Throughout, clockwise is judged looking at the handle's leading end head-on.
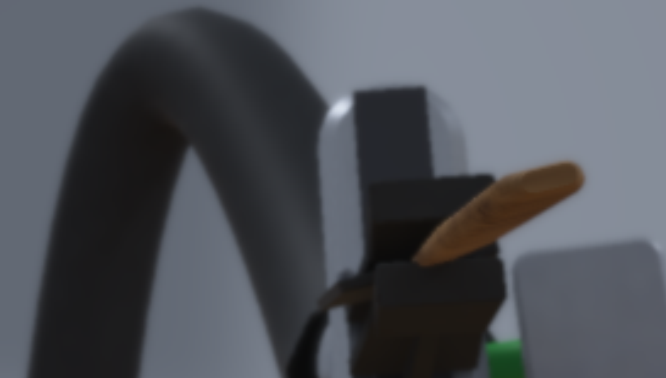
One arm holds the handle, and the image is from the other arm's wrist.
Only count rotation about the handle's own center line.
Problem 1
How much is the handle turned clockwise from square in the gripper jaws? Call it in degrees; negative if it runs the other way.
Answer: -12.1

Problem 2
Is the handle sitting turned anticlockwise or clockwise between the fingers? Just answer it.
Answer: anticlockwise
